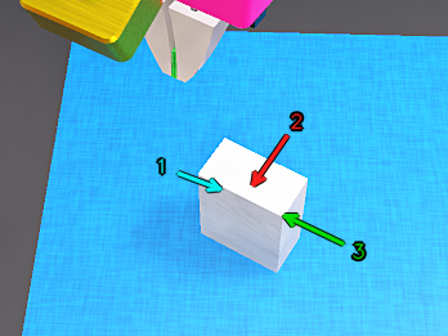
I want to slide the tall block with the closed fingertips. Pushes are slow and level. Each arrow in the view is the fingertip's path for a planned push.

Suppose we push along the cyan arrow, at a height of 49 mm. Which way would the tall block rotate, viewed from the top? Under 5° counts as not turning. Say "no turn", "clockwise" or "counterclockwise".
no turn
